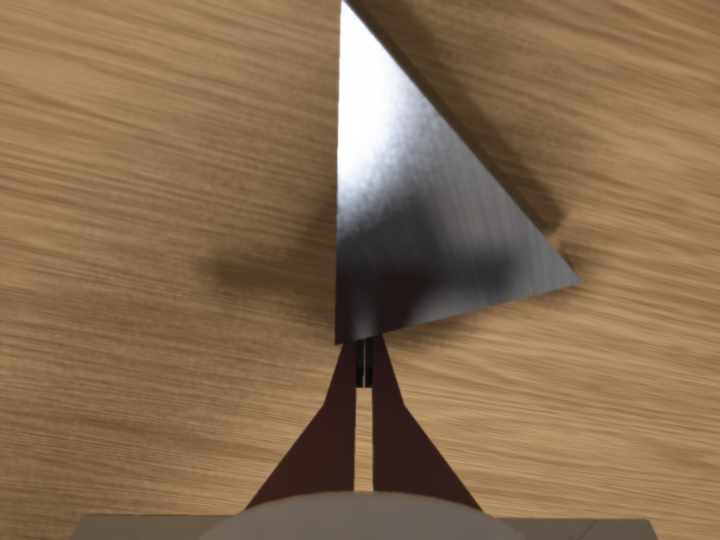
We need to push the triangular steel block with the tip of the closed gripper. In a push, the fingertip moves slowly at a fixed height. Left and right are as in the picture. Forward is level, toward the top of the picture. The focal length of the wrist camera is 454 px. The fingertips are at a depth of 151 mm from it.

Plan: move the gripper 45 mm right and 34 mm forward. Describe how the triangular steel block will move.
It slides, and turns counterclockwise by about 10° (seen from above).
